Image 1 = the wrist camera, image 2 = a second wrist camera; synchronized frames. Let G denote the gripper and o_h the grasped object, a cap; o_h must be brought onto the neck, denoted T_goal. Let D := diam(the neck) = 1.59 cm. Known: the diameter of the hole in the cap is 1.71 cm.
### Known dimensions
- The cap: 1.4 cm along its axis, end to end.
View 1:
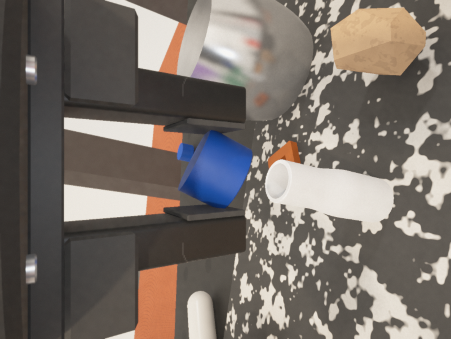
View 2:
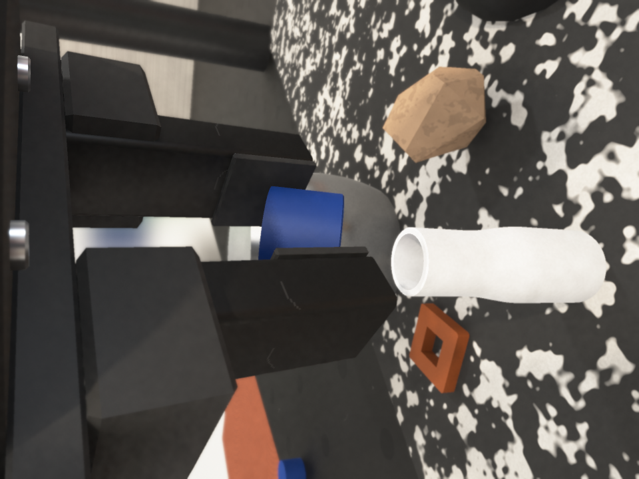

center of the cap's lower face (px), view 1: (235, 179)
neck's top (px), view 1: (277, 180)
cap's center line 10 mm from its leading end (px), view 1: (206, 165)
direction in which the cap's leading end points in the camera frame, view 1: [0.87, 0.45, 0.20]
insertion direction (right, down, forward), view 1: [0.89, 0.18, 0.42]
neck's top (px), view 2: (407, 261)
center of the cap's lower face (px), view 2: (337, 246)
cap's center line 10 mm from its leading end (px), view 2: (288, 241)
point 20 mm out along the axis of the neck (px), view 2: (326, 259)
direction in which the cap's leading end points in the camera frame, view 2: [0.99, 0.11, 0.00]
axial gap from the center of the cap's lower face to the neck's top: 20.5 mm
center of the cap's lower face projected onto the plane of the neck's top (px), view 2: (425, 250)
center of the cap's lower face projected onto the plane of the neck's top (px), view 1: (287, 189)

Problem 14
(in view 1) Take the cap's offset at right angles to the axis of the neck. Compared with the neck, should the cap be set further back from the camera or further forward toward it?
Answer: Further back

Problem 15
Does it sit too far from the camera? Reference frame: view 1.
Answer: No.

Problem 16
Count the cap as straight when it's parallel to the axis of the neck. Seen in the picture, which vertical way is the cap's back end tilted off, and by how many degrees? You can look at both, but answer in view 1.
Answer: Up, 16°

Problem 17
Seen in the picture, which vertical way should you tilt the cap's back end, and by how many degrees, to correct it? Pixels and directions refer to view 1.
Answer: Down, 16°

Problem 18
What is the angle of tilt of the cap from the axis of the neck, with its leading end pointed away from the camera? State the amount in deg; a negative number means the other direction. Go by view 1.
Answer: -13

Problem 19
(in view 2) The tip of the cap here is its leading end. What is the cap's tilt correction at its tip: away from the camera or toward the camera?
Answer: The tip needs 20° away from the camera.

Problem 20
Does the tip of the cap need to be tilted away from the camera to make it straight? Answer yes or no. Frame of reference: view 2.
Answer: yes
